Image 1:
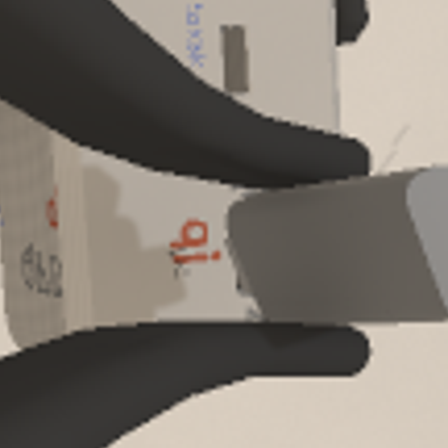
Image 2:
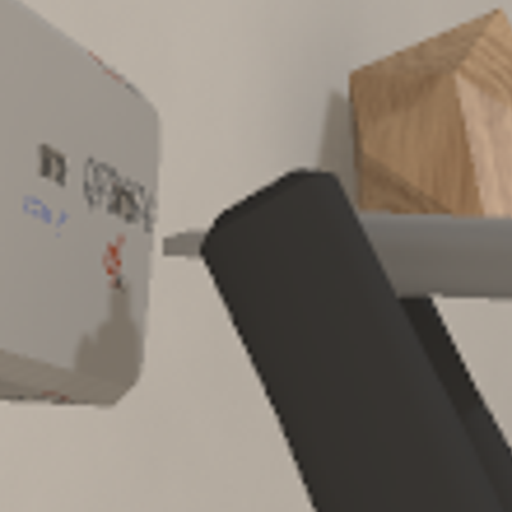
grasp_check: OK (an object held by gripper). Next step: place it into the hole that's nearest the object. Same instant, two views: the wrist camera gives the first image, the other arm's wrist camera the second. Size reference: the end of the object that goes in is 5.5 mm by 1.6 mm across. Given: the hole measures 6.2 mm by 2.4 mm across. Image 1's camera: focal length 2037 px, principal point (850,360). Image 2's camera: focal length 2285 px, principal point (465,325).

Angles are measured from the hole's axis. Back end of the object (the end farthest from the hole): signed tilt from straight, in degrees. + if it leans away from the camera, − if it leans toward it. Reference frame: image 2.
-8°

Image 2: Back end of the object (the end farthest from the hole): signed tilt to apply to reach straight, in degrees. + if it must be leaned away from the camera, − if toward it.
8°

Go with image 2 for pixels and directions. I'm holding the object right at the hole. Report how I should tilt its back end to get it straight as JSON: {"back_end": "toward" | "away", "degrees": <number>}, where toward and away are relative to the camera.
{"back_end": "away", "degrees": 8}

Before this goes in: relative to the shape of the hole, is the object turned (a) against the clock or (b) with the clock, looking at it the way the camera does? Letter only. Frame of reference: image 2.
a

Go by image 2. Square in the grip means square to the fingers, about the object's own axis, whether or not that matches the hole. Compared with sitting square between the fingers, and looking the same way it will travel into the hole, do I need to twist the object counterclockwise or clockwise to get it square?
clockwise

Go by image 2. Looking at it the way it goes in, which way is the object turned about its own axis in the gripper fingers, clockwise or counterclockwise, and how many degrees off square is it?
24° counterclockwise

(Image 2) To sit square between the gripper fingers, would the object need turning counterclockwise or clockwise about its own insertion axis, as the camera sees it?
Clockwise

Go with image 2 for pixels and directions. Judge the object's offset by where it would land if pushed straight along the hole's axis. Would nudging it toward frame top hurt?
No
